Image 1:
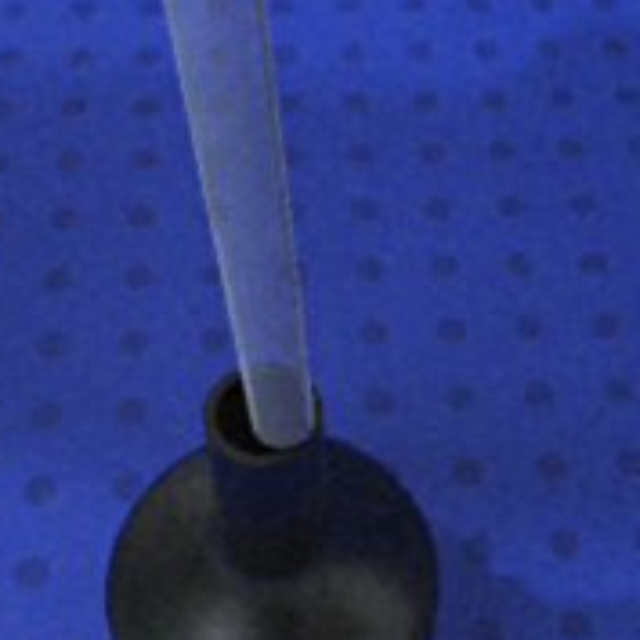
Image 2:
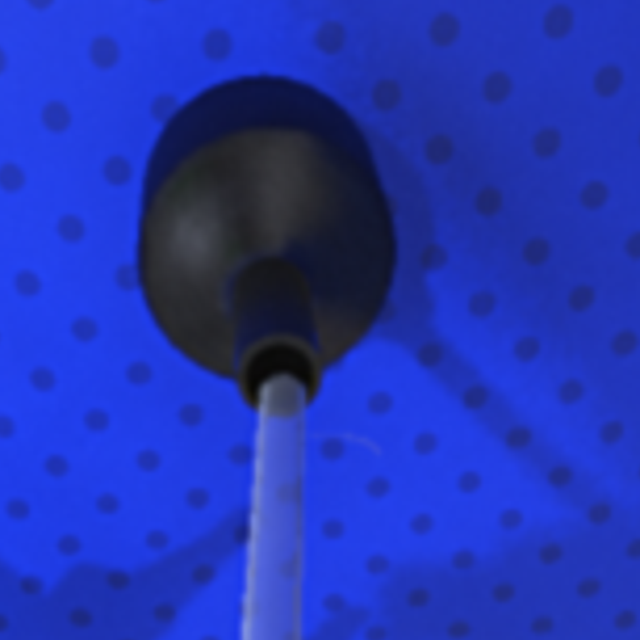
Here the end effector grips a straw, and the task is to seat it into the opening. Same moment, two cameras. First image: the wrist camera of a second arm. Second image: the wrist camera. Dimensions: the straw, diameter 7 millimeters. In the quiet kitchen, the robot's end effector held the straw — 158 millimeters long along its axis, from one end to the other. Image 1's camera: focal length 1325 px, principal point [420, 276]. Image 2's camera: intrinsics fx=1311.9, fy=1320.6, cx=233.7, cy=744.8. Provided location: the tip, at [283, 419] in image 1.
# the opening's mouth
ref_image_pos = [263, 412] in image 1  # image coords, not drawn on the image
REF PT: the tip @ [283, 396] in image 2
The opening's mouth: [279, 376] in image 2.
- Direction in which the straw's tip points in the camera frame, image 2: [0.05, -0.66, 0.75]
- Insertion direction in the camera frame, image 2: [-0.02, -0.65, 0.76]
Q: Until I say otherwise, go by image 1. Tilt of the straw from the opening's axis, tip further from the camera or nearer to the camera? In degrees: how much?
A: 3° further
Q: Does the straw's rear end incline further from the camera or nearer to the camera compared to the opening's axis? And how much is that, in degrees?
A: 3° nearer
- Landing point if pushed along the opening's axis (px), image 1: [283, 424]
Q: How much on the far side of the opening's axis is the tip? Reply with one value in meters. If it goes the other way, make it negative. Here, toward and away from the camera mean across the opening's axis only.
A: -0.002
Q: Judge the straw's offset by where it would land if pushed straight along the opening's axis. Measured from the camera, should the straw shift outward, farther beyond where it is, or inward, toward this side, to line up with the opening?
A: Outward
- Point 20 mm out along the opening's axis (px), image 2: [286, 439]
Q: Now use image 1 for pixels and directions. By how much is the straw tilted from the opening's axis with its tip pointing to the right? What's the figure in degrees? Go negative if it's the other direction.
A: 3
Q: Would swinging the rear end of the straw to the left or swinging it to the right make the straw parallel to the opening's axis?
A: Right
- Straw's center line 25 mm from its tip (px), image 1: [264, 303]
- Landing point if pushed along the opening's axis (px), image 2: [283, 393]
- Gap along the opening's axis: 0.001 m
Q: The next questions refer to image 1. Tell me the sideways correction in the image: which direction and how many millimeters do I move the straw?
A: Left, 2 mm
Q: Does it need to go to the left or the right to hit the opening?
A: left
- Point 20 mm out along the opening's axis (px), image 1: [256, 314]
